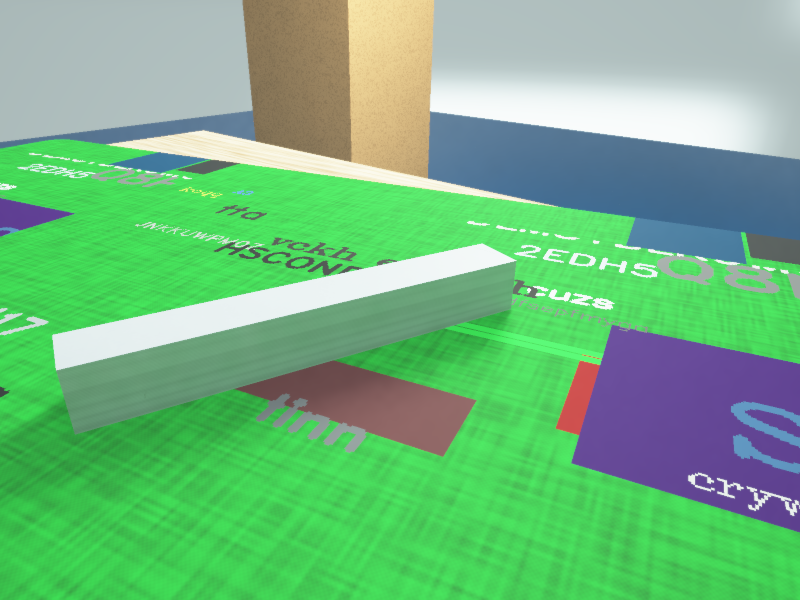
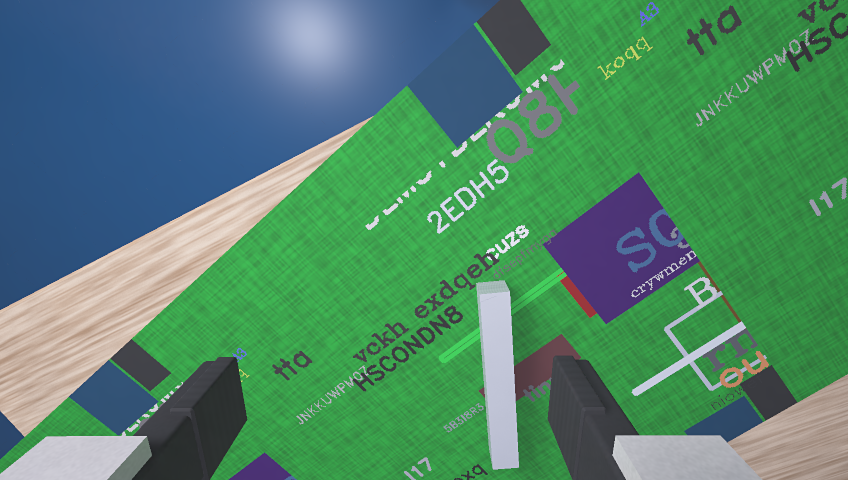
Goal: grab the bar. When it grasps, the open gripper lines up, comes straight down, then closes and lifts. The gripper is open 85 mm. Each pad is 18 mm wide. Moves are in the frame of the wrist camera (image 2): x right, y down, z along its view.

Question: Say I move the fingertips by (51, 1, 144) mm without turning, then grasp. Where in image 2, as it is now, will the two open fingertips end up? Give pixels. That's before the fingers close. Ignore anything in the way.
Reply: (424, 304) and (555, 303)

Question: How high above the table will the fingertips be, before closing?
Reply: 9 mm

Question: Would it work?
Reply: Yes.

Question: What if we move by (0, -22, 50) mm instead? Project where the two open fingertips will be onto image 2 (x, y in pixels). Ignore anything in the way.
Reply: (300, 288) and (509, 287)

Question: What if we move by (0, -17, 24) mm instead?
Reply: (276, 310) and (526, 308)
